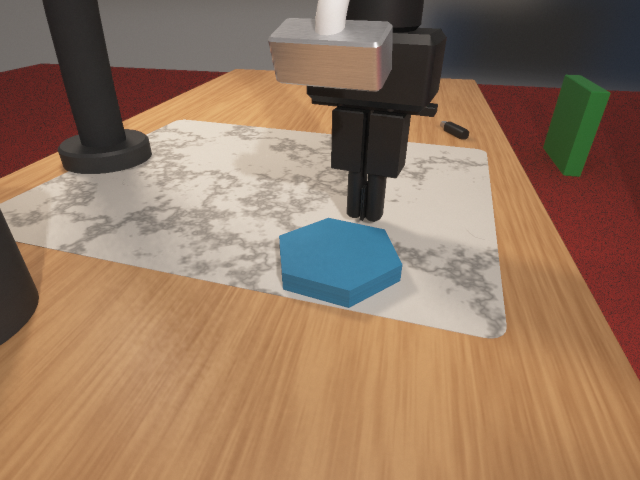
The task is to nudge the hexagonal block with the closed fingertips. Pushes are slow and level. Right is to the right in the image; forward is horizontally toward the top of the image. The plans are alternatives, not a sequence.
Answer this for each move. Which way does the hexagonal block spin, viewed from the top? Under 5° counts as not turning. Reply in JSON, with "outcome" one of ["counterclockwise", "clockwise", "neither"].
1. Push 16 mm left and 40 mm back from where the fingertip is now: {"outcome": "neither"}
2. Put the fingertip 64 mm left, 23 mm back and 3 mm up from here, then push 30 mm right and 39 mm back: {"outcome": "counterclockwise"}
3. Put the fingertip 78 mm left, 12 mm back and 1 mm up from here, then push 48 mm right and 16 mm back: {"outcome": "clockwise"}
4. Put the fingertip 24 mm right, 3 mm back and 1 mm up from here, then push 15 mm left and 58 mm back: {"outcome": "clockwise"}
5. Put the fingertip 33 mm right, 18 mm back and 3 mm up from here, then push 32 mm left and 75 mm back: {"outcome": "clockwise"}
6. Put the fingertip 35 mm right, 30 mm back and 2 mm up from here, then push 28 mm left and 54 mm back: {"outcome": "clockwise"}
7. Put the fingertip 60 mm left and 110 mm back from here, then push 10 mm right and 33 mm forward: {"outcome": "clockwise"}
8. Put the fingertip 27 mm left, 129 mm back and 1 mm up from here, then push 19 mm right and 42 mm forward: {"outcome": "counterclockwise"}
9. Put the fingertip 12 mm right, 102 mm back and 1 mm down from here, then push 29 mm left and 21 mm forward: {"outcome": "clockwise"}
